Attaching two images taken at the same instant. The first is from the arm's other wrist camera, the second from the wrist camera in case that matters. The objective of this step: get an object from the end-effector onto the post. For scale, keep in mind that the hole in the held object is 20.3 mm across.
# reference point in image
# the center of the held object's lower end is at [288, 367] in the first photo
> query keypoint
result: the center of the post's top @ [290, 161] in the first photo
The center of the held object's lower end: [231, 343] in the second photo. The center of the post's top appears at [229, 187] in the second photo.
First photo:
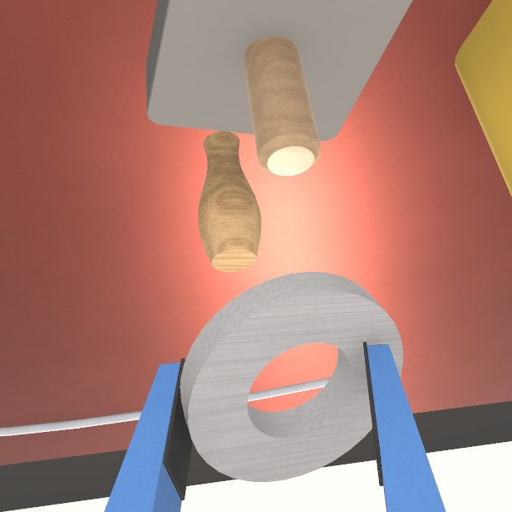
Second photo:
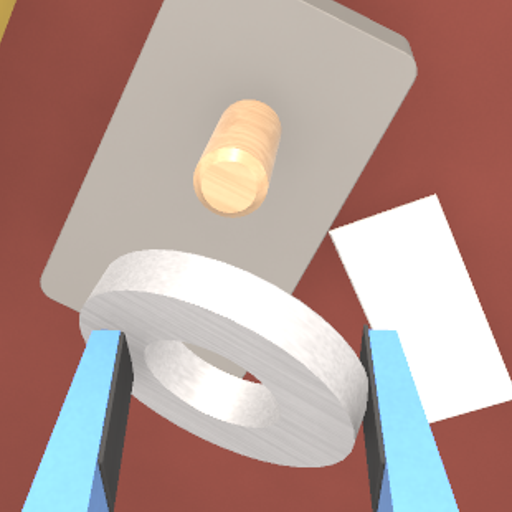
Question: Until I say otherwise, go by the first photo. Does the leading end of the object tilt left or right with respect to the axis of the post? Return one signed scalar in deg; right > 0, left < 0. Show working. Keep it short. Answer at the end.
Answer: Leading end at [288, 367]
10 mm back along its center line: [309, 404]
If it were straight, that would be at [296, 422]
The difference has a component of 15.9 px right
At about 5.75 px/mm, that's 15.9 / 5.75 = 2.8 mm
Its back end leans asin(2.8 / 10) = 16° that way, so its leading end points left
=> -16
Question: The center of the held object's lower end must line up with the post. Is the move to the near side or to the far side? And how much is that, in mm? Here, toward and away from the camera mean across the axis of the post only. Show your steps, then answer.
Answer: The first photo: leading end at [288, 367], post at [290, 161]
The second photo: leading end at [231, 343], post at [229, 187]
Let g be the gap along the axis, d the offset away from the first photo's camera, and s the offset to the right in the first photo
s ≈ -7.5 mm
In the first photo it looks 37.4 mm out along the axis: 0.79 g + 0.61 d + 0.02 s = 37.4
In the second photo it looks 20.4 mm out along the axis: 0.41 g - 0.87 d + 0.26 s = 20.4
Solving: g = 49.4 mm, d = -2.4 mm
=> far side, 2.4 mm
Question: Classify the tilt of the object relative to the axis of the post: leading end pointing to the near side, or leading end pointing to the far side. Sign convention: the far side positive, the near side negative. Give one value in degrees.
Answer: 28
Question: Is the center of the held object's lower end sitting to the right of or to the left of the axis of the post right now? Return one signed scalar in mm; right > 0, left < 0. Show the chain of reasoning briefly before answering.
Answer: Leading end at [288, 367], post at [290, 161]
Gap along the axis ≈ 49.1 mm
Pushed straight on, it lands at [258, 160]
Its miss has a component of 32.1 px left
Scale that way ≈ 4.28 px/mm
Offset = 32.1 / 4.28 = 7.5 mm
=> -7.5
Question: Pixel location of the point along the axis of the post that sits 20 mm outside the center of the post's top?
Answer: [304, 233]
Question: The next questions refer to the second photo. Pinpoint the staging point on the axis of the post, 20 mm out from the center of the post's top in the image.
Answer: [212, 231]
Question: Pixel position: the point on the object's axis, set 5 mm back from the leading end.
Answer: [216, 374]
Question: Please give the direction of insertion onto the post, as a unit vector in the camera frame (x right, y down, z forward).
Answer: [0.10, -0.30, 0.95]
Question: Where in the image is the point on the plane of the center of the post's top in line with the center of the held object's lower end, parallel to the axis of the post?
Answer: [265, 201]
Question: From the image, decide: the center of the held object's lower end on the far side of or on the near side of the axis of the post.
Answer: far side
